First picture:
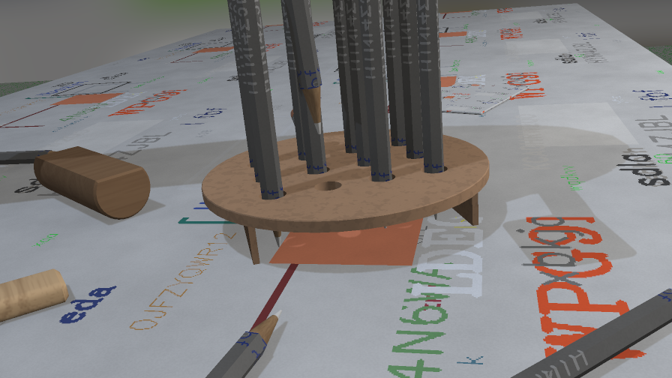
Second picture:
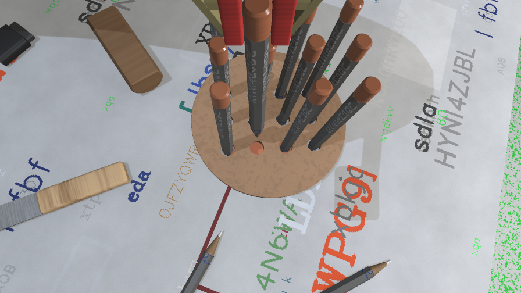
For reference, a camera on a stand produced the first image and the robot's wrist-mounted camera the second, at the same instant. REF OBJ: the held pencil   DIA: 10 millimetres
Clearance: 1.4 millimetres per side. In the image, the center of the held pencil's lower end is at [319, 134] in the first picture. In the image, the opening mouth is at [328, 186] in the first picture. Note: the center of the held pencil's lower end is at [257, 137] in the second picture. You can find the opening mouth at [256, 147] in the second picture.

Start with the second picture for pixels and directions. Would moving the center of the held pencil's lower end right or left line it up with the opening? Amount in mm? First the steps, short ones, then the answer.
Lower end at [257, 137], opening at [256, 147]
Gap along the axis ≈ 24.6 mm
Pushed straight in, it lands at [255, 145]
Its miss has a component of 2.0 px left
Scale that way ≈ 1.13 px/mm
Offset = 2.0 / 1.13 = 1.8 mm
Answer: Right, 1.8 mm

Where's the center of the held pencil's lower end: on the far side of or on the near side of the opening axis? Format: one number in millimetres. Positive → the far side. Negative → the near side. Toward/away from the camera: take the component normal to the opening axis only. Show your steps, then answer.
The second picture: lower end at [257, 137], opening at [256, 147]
The first picture: lower end at [319, 134], opening at [328, 186]
Let g be the gap along the axis, d the offset away from the second picture's camera, and s the offset to the right in the second picture
s ≈ -1.8 mm
In the second picture it looks 7.9 mm out along the axis: 0.27 g + 0.96 d + 0.01 s = 7.9
In the first picture it looks 23.8 mm out along the axis: 0.95 g + 0.32 d - 0.04 s = 23.8
Solving: g = 24.5 mm, d = 1.4 mm
Answer: 1.4

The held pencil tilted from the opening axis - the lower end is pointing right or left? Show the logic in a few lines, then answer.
Lower end at [257, 137]
50 mm back along its center line: [257, 112]
If it were straight, that would be at [262, 113]
The difference has a component of 5.6 px left
At about 1.59 px/mm, that's 5.6 / 1.59 = 3.5 mm
Its top leans asin(3.5 / 50) = 4° that way, so its lower end points right
Answer: Right
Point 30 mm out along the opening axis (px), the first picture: [321, 122]
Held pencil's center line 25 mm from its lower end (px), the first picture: [309, 79]
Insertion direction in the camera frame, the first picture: [0.09, 0.94, 0.33]
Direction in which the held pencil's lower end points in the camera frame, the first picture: [0.16, 0.93, 0.32]
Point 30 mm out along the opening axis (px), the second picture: [259, 137]
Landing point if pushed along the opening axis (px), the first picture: [324, 185]

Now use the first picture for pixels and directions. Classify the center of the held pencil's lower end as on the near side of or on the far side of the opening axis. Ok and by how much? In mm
Far side, 1.6 mm

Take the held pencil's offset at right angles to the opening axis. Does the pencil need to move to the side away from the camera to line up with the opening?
No
